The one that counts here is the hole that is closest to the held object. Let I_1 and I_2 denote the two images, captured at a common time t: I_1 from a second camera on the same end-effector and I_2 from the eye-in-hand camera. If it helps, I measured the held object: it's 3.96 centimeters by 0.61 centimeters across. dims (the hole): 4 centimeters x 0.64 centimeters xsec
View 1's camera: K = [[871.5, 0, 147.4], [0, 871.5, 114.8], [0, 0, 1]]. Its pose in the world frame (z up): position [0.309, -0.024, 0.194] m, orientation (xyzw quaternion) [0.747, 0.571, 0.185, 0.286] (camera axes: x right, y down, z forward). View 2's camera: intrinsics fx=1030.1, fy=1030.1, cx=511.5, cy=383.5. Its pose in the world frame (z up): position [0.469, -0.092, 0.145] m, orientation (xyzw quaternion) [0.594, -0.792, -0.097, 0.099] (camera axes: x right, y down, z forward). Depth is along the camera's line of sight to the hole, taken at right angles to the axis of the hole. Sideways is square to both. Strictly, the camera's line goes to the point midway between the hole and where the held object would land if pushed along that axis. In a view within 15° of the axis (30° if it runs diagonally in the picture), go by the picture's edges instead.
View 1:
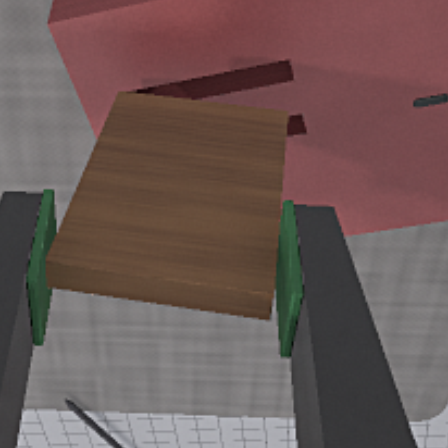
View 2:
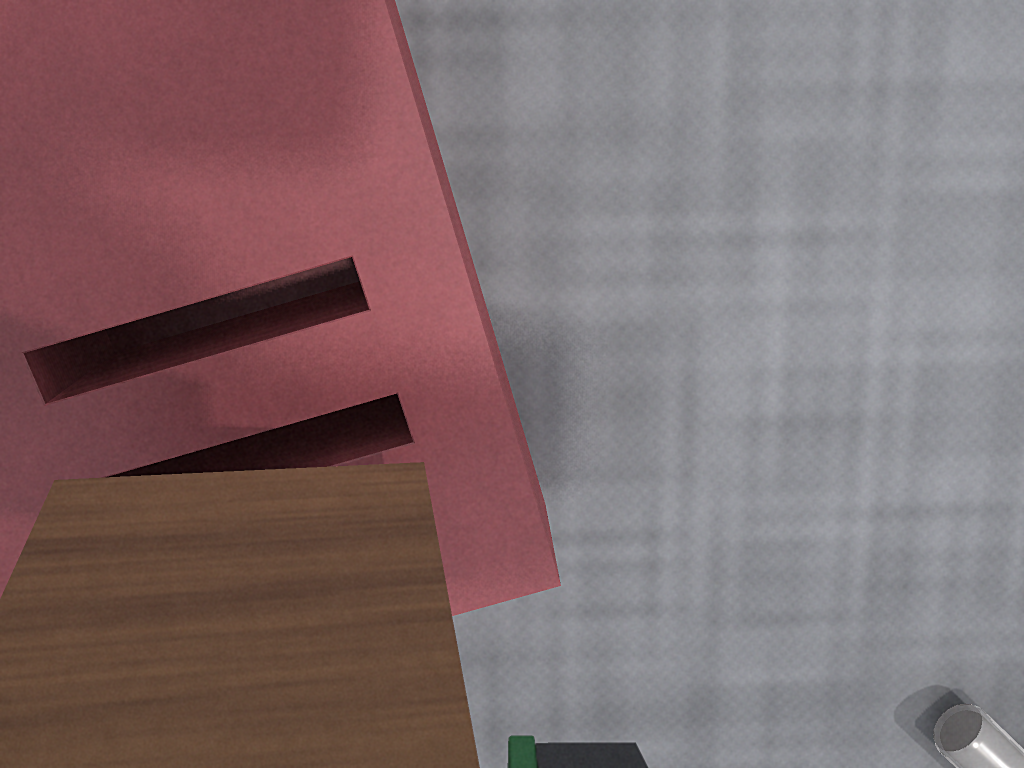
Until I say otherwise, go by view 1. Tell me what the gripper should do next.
Tilt the held object's rear end 7° right and 10° away from the camera, pivoting on its tip. Twist it 17° counterclockwise, as seen from its rear end. Shift the held object 0.0019 m right. Then guide it straight in.
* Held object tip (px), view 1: (201, 111)
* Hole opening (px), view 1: (209, 86)
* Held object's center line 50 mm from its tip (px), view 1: (168, 245)
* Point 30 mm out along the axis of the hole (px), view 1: (210, 172)
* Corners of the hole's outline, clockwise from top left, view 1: (127, 92), (289, 59), (294, 81), (134, 111)
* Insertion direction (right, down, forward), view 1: [0.05, -0.64, 0.77]
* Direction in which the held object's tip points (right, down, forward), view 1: [0.18, -0.49, 0.85]
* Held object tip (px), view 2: (246, 493)
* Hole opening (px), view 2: (246, 463)
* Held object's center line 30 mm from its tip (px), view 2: (224, 674)
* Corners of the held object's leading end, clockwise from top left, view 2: (54, 478), (423, 461), (423, 506), (63, 526)
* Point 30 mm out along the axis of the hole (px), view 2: (180, 575)
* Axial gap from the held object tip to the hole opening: 0.0096 m
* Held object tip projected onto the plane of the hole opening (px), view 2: (263, 463)
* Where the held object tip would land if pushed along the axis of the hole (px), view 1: (201, 86)
